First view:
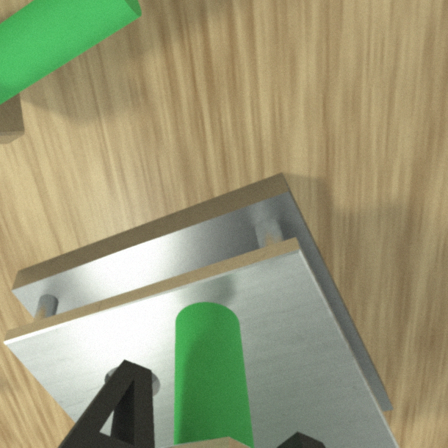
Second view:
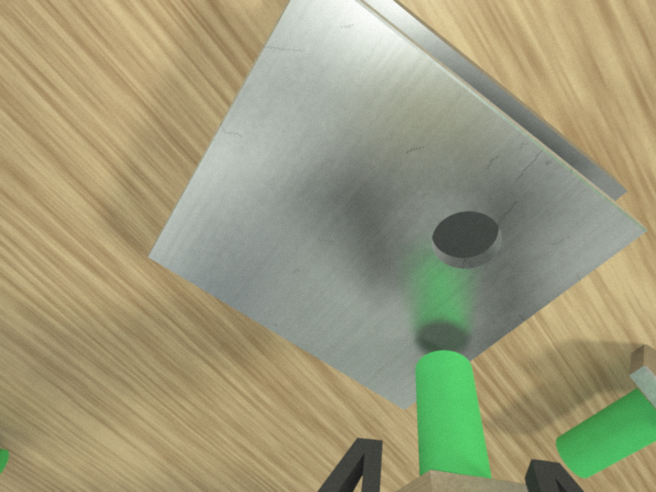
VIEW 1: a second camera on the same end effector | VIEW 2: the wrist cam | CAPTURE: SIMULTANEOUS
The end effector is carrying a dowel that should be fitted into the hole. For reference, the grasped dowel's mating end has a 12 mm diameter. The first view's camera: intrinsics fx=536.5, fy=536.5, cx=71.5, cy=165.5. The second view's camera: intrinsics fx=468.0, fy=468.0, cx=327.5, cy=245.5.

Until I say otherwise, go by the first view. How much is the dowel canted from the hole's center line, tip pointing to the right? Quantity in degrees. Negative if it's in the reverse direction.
1
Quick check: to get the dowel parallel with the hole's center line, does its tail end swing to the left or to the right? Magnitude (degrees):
Right, 1 degree
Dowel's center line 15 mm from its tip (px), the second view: (449, 431)
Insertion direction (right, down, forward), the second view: [0.15, -0.53, 0.83]
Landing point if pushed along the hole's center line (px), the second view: (442, 354)
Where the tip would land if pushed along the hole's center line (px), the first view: (205, 305)
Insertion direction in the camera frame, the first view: [0.15, -0.52, 0.84]
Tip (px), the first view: (207, 324)
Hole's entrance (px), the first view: (132, 383)
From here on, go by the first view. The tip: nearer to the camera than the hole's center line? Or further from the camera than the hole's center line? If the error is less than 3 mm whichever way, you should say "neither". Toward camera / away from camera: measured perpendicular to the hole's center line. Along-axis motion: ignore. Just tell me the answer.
Nearer
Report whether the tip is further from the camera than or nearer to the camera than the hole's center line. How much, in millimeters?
Nearer, 25.7 mm
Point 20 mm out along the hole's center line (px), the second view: (478, 309)
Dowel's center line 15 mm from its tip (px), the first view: (210, 393)
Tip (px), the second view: (443, 370)
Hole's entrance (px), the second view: (466, 241)
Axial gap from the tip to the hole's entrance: 4.9 mm
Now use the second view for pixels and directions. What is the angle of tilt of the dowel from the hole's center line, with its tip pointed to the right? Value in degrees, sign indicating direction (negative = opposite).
-1
